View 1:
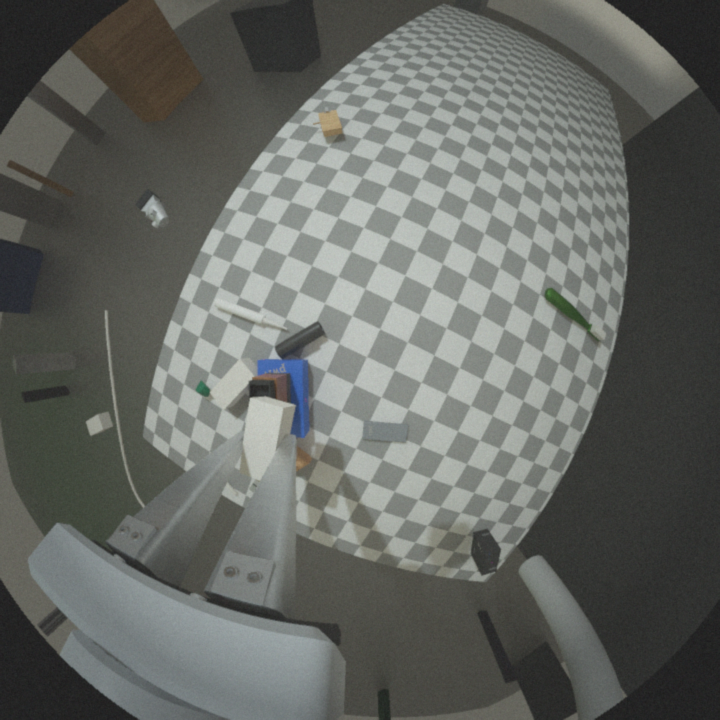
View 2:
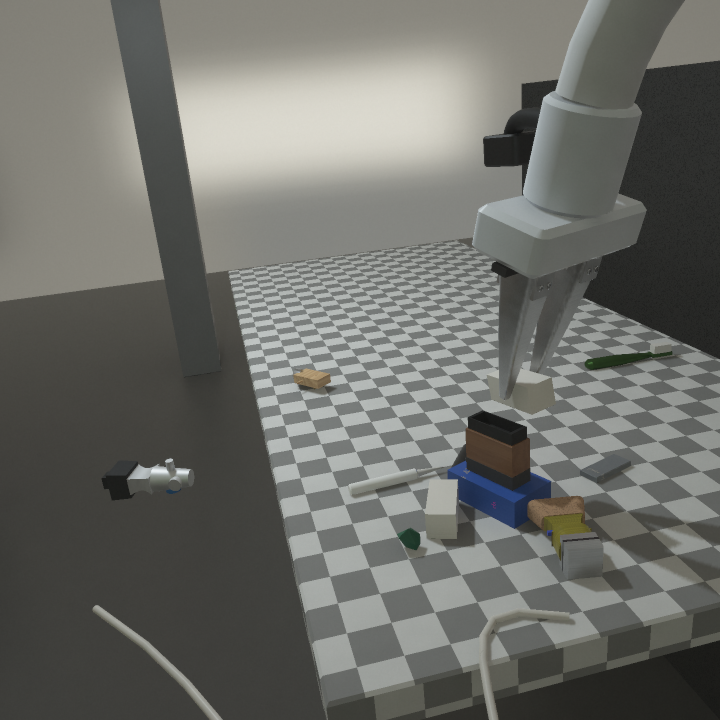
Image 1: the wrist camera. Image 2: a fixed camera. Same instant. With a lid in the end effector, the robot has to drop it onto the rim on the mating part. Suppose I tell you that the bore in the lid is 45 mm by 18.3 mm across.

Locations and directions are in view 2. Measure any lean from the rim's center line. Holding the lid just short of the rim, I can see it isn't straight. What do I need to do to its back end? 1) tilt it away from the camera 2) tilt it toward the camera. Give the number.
2
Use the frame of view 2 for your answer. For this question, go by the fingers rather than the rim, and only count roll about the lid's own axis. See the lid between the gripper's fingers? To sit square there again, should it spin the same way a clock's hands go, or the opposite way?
It should spin the opposite way to a clock's hands, by 12°.
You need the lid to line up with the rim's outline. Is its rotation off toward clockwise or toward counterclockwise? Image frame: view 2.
It's off toward clockwise.
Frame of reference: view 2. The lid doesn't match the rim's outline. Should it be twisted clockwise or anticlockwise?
anticlockwise
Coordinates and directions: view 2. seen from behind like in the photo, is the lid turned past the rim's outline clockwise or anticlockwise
clockwise
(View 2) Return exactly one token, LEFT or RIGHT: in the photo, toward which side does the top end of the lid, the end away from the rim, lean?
LEFT
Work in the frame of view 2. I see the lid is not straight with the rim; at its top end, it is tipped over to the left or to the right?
It is tipped to the left.
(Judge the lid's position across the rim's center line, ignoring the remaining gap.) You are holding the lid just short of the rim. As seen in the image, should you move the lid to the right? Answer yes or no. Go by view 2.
No
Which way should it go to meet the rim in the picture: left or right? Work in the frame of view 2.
Left
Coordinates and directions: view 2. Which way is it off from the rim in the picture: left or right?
Right
